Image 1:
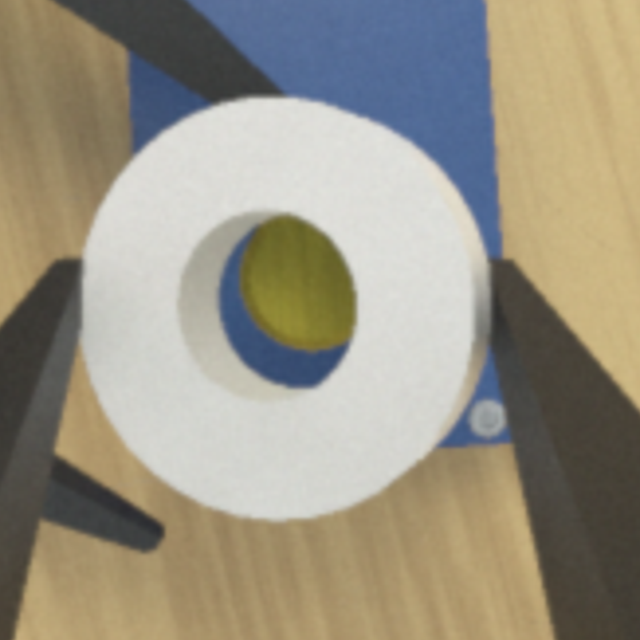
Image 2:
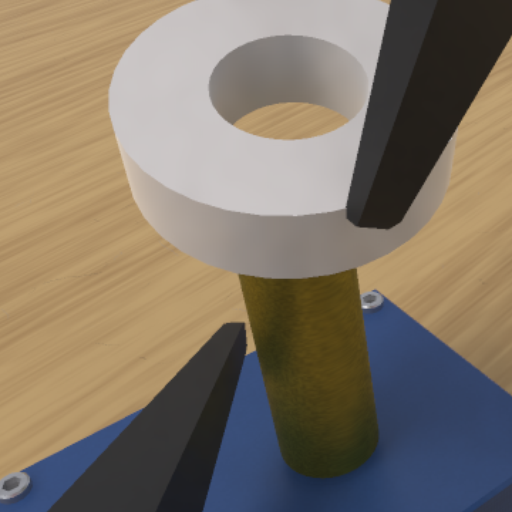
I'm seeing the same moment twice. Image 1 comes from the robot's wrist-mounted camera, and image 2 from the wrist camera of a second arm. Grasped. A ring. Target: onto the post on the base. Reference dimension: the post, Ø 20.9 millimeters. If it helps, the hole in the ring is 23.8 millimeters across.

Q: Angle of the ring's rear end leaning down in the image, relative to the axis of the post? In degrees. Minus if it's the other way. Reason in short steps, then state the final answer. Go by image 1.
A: Leading end at (299, 300)
10 mm back along its center line: (275, 303)
If it were straight, that would be at (300, 307)
The difference has a component of 3.5 px up in the image
At about 7.91 px/mm, that's 3.5 / 7.91 = 0.4 mm
Its rear end leans asin(0.4 / 10) = 2° that way, so its leading end points down in the image
Answer: -2

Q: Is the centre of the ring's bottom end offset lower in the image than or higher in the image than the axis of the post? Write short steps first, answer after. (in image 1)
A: Leading end at (299, 300), post at (312, 278)
Gap along the axis ≈ 8.5 mm
Pushed straight on, it lands at (298, 294)
Its miss has a component of 16.0 px down in the image
Scale that way ≈ 7.08 px/mm
Offset = 16.0 / 7.08 = 2.3 mm
Answer: Lower

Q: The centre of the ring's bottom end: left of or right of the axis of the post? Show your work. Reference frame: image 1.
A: Leading end at (299, 300), post at (312, 278)
Gap along the axis ≈ 8.5 mm
Pushed straight on, it lands at (298, 294)
Its miss has a component of 13.1 px left
Scale that way ≈ 7.05 px/mm
Offset = 13.1 / 7.05 = 1.9 mm
Answer: Left

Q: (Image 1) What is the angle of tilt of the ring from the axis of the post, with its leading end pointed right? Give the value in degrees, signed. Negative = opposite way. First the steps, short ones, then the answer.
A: Leading end at (299, 300)
10 mm back along its center line: (275, 303)
If it were straight, that would be at (300, 307)
The difference has a component of 25.0 px left
At about 7.88 px/mm, that's 25.0 / 7.88 = 3.2 mm
Its rear end leans asin(3.2 / 10) = 19° that way, so its leading end points right
Answer: 19
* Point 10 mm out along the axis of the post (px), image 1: (313, 284)
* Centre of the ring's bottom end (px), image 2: (293, 151)
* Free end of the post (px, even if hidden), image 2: (284, 196)
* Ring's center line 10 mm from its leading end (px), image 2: (290, 104)
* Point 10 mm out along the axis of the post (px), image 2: (274, 143)
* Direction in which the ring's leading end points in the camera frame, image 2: [-0.07, 0.63, 0.78]
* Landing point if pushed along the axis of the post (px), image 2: (301, 196)
